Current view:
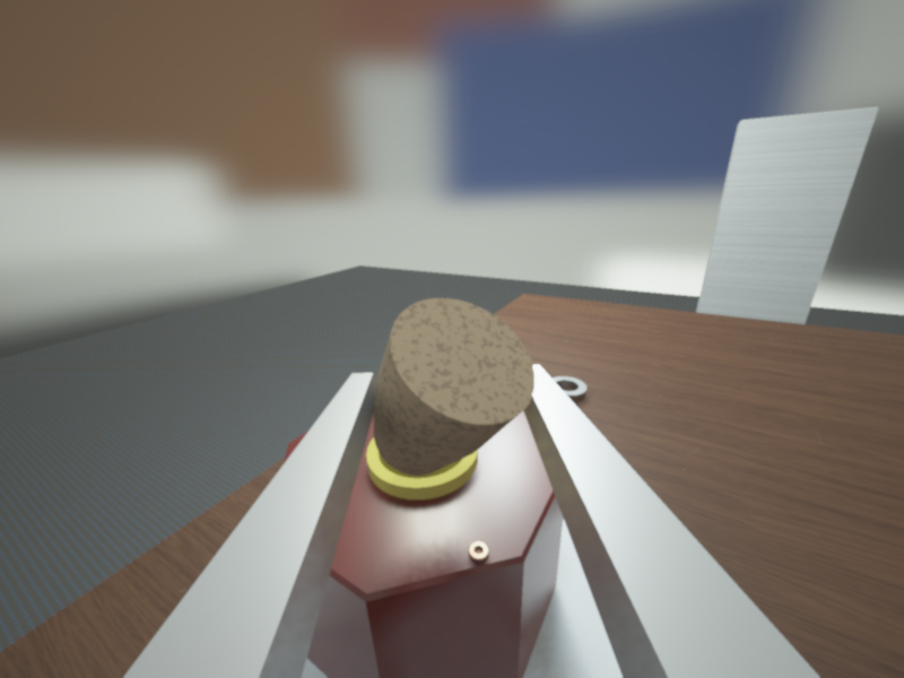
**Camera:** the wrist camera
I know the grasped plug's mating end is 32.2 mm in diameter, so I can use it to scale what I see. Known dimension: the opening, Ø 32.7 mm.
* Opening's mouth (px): (422, 446)
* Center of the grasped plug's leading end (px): (414, 434)
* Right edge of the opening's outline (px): (466, 441)
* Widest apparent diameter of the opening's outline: 89 px
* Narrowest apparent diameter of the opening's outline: 57 px
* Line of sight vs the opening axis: 52°
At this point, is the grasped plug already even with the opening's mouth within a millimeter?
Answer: No
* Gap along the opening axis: 21.2 mm
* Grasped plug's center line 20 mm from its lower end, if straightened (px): (409, 373)
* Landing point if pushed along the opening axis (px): (419, 490)
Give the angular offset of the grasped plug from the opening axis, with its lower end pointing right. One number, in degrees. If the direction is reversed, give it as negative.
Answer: -19
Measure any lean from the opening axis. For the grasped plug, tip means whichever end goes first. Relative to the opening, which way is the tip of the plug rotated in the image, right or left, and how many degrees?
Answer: Left, 19 degrees
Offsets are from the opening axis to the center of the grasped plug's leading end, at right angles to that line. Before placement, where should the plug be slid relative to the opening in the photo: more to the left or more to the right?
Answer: It should be slid more to the right.
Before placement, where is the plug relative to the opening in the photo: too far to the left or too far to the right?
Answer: It's too far to the left.
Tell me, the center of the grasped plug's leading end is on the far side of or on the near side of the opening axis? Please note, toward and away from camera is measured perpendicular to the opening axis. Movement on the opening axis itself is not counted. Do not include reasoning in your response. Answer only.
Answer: Near side
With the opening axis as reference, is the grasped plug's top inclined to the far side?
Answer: No
